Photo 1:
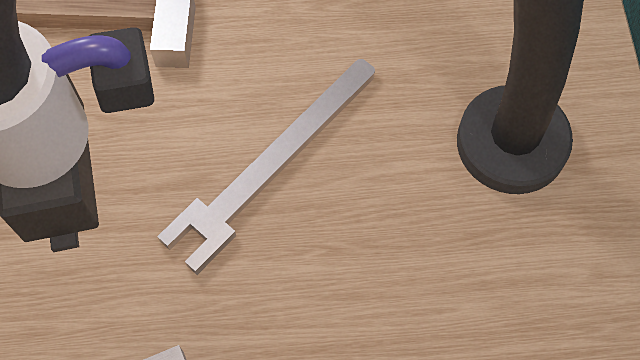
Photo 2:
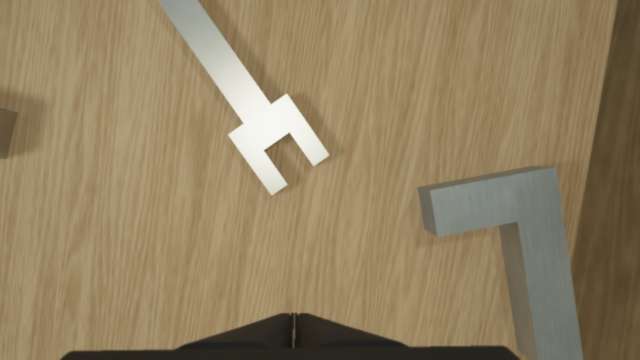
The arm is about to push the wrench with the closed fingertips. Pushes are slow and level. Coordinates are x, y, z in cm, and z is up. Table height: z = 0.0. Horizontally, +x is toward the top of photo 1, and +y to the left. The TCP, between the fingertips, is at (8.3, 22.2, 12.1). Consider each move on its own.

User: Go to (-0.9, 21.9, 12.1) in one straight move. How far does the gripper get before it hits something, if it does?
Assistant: All the way

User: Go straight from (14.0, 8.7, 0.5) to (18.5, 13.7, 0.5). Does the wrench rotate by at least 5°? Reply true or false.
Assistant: true
